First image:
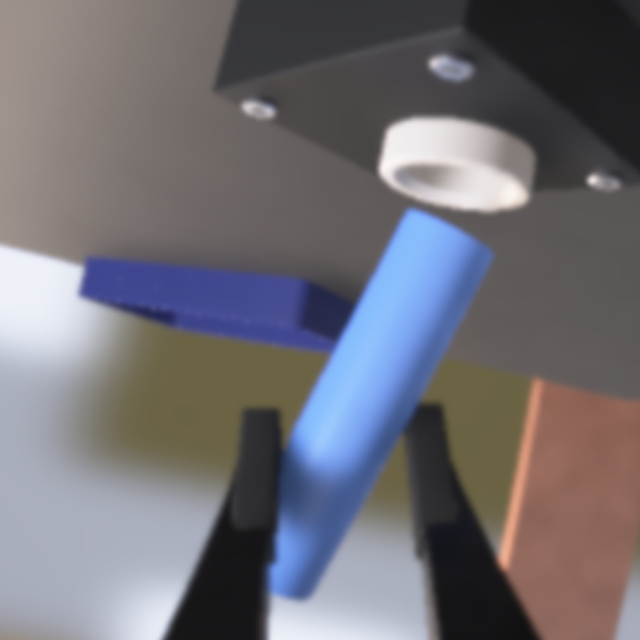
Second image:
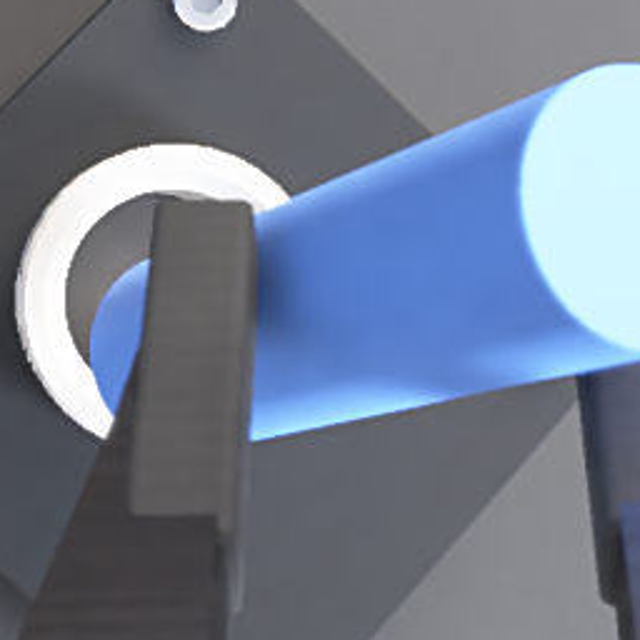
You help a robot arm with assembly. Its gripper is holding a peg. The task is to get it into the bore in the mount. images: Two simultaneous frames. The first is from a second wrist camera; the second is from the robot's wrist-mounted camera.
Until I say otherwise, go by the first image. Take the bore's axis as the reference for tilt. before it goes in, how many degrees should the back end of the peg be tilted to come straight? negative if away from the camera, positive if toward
+8°

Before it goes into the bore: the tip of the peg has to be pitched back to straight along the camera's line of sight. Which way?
Away from the lens

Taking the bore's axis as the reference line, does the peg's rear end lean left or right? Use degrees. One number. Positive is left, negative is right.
+17

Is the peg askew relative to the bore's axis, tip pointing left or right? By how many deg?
right, 17°

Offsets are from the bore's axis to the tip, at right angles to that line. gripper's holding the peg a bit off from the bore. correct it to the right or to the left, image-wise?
to the left

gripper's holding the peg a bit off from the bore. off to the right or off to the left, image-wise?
to the right

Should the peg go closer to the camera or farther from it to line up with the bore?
Farther

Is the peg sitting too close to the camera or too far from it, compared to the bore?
Too close
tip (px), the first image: [451, 232]
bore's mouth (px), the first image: [454, 186]
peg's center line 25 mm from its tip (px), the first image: [372, 384]
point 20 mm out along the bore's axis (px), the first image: [432, 313]
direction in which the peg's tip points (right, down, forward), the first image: [0.46, -0.89, -0.03]
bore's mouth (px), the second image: [174, 297]
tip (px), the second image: [182, 352]
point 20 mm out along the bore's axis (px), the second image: [208, 305]
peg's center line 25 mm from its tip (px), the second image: [339, 302]
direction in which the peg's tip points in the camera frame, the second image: [-0.47, 0.29, 0.83]
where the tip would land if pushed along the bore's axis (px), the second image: [169, 346]
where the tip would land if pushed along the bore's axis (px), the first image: [460, 179]

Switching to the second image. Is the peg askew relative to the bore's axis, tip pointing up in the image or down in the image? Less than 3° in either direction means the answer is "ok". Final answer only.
down

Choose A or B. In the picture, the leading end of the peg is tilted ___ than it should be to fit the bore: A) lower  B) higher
A

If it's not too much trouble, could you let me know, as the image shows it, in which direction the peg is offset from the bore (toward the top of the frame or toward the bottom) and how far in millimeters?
Toward the bottom of the frame, 3.7 mm

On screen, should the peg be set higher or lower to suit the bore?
higher
